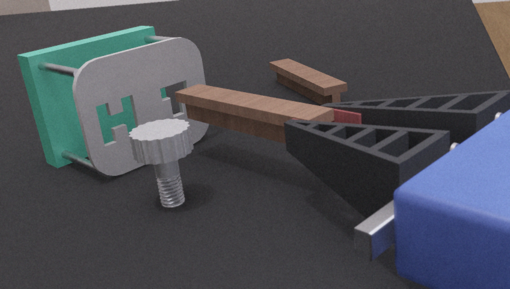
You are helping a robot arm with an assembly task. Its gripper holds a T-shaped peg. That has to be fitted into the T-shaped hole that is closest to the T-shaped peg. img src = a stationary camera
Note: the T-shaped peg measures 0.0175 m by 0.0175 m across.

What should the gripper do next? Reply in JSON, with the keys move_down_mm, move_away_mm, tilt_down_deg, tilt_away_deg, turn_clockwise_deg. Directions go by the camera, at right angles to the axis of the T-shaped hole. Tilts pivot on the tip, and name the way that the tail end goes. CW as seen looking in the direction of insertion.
{"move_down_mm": 0.3, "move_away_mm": 0.1, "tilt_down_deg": 0, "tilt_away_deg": 0, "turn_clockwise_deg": 0}
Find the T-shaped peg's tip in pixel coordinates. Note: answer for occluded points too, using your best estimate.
(189, 102)
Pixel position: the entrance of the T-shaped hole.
(176, 100)
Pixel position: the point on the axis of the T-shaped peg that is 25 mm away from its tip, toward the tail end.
(217, 108)
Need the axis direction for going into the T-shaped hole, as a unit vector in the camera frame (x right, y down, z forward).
[-0.69, -0.19, 0.69]
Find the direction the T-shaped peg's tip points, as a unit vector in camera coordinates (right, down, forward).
[-0.69, -0.19, 0.69]
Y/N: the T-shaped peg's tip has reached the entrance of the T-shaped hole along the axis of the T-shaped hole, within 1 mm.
no
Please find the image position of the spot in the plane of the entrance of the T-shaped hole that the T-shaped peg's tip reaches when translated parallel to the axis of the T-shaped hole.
(176, 99)
